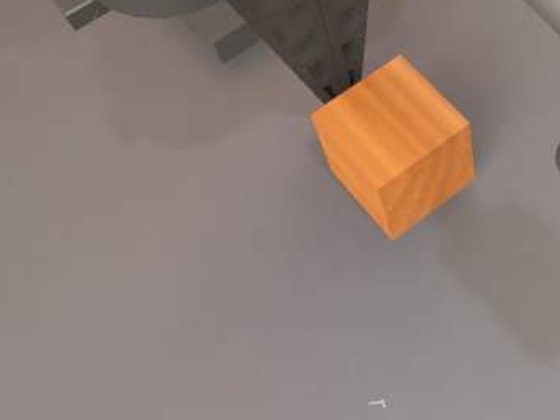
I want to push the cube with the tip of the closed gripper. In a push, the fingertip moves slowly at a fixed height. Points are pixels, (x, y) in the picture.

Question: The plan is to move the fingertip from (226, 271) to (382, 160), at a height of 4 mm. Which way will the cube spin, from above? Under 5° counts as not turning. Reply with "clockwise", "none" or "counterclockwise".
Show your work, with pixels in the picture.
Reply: In the picture, it goes mostly right.
The center of mass is at (396, 148). Projected to the push's height, it's at (401, 168).
The push's line passes above the center of mass.
Pushing right, above the center of mass, turns it clockwise.
Answer: clockwise
